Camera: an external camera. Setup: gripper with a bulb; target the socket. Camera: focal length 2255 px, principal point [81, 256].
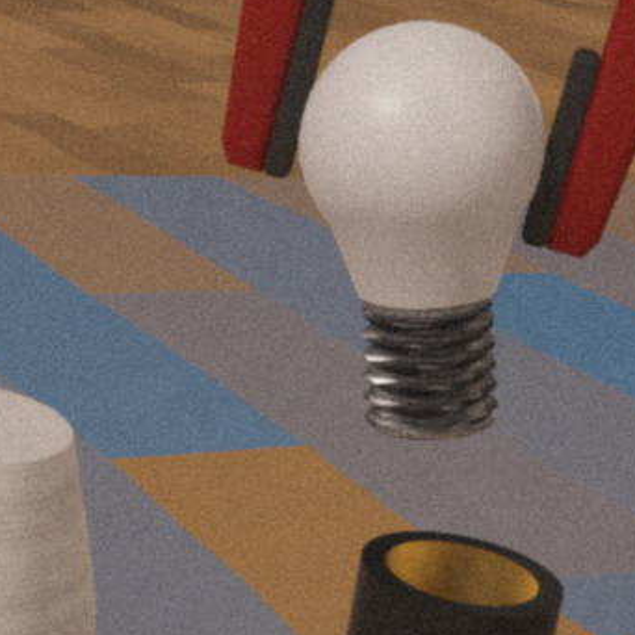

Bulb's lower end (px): [431, 421]
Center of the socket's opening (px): [461, 572]
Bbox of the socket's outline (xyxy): [386, 541, 537, 605]
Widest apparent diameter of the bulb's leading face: 130 px
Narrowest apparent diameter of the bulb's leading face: 39 px
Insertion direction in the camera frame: [-0.13, 0.95, 0.27]
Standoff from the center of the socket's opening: 12.4 mm
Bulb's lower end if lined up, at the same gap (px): [487, 443]
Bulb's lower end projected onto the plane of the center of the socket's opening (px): [407, 548]
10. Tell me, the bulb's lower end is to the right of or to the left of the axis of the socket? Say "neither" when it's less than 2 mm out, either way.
Left
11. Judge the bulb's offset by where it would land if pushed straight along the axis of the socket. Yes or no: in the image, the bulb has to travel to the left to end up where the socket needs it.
No
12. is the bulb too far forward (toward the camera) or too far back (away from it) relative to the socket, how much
too far back, 2.9 mm
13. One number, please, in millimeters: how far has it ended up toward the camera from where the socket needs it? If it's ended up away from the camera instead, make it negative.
-2.9 mm
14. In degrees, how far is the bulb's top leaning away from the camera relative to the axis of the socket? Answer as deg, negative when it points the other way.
+0.3
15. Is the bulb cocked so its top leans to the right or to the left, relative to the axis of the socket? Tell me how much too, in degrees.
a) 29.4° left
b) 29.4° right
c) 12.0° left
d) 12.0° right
c
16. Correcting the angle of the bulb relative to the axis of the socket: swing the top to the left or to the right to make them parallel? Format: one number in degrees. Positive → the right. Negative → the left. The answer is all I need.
+12.0
